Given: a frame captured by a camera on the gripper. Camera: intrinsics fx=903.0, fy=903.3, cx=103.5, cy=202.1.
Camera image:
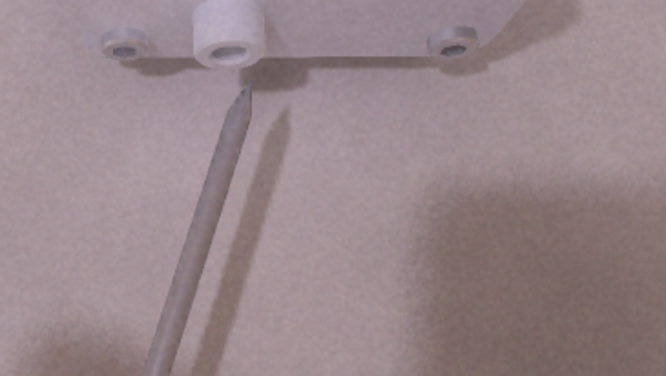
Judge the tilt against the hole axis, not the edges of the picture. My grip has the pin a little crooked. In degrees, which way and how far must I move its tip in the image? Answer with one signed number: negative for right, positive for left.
18.7°

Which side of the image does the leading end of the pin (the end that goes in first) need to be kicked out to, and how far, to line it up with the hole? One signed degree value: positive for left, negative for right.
18.7°

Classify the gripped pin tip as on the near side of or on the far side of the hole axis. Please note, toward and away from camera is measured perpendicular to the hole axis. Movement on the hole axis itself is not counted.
far side

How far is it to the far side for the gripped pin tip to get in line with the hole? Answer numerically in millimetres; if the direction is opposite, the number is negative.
-2.6

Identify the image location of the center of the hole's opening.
(229, 55)

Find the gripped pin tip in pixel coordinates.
(249, 82)

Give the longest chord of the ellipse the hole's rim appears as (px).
36

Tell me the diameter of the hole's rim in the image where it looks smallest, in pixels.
16

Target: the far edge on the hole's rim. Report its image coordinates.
(230, 63)

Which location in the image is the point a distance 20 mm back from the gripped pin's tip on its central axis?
(201, 231)

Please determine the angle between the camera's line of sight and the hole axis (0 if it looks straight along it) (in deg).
64.1

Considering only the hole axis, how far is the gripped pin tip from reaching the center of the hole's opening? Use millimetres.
2.5 mm

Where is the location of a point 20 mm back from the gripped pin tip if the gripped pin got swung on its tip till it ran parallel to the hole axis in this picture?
(257, 239)

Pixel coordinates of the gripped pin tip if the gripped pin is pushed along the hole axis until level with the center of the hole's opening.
(248, 63)

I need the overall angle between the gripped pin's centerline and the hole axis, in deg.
18.8
